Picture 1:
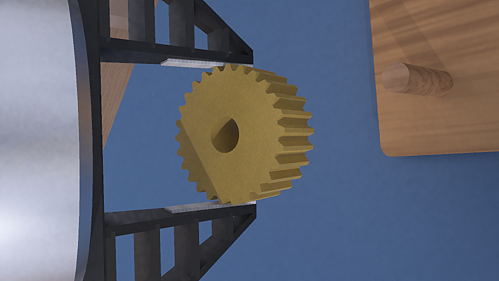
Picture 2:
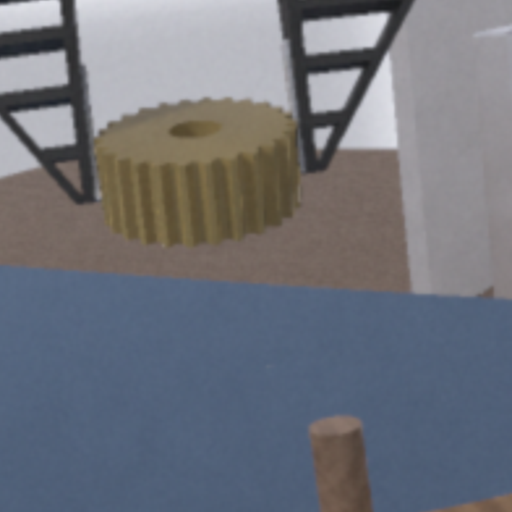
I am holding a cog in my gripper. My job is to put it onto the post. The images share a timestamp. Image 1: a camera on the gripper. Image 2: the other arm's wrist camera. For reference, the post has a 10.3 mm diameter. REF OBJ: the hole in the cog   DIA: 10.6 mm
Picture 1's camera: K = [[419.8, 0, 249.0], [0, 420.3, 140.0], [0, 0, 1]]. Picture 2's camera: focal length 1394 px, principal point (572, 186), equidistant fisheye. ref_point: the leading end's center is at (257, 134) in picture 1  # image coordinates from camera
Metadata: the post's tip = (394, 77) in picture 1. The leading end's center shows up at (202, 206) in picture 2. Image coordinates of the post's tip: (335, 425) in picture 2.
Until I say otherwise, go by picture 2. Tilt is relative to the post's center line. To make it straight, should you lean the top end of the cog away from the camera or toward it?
away
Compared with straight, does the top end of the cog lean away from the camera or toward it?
toward
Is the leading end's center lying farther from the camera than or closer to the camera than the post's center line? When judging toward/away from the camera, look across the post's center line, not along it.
farther
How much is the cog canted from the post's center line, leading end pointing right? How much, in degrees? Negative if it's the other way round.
-2
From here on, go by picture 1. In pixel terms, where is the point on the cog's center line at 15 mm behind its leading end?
(227, 134)
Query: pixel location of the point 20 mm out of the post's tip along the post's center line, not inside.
(361, 71)
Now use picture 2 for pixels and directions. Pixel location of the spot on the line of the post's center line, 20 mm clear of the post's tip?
(322, 325)
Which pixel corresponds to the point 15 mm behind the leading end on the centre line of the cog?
(195, 135)
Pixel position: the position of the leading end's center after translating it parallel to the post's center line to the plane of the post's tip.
(228, 401)
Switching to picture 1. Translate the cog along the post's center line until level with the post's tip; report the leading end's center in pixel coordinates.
(335, 133)
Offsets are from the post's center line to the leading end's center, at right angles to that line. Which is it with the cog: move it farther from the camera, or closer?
Move it closer to the camera, 22.4 mm.
